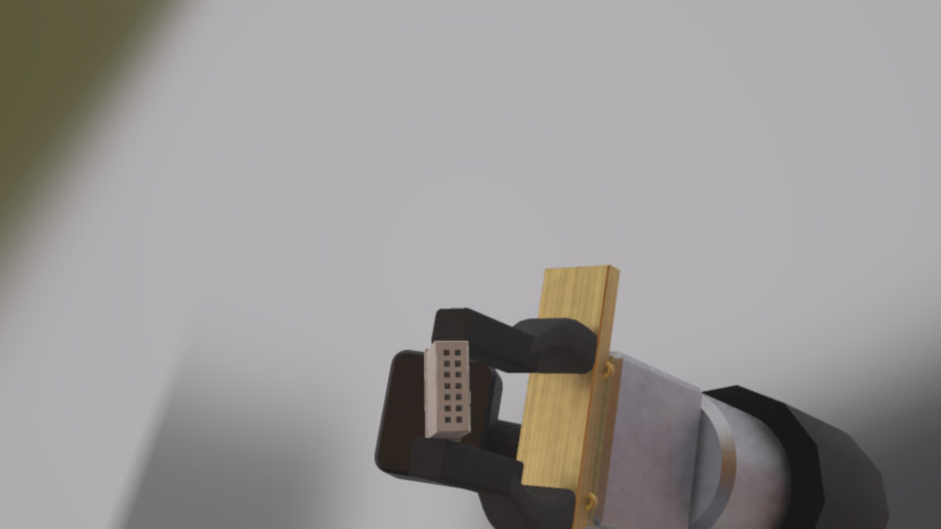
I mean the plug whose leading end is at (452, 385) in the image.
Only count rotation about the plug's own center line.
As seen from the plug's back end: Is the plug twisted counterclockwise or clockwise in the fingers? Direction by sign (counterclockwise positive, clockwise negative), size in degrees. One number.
-11

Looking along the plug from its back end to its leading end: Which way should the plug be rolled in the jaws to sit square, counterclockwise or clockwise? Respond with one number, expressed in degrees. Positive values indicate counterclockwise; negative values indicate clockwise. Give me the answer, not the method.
11

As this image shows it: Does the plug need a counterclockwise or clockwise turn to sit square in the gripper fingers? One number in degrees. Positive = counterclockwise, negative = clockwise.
-11

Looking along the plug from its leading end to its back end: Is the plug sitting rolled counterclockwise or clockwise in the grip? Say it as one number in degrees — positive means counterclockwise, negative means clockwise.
11
